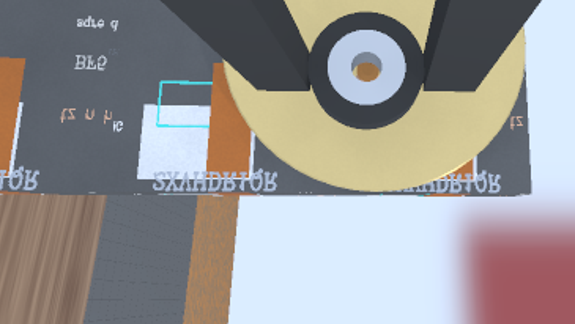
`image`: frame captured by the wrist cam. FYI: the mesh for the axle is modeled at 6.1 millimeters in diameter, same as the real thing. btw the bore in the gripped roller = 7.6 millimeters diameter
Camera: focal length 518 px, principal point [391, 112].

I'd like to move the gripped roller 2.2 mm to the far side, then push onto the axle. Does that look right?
Yes. It's already straight, so go ahead.
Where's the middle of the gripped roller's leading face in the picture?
[366, 76]
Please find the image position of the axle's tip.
[368, 69]
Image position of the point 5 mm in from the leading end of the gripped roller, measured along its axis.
[366, 71]
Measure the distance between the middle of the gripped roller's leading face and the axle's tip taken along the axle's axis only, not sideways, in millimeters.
0.8 mm
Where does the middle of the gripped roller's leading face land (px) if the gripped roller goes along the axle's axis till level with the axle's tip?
[366, 77]
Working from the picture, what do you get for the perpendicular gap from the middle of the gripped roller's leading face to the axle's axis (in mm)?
2.2 mm
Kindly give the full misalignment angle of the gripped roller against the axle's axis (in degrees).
2 degrees
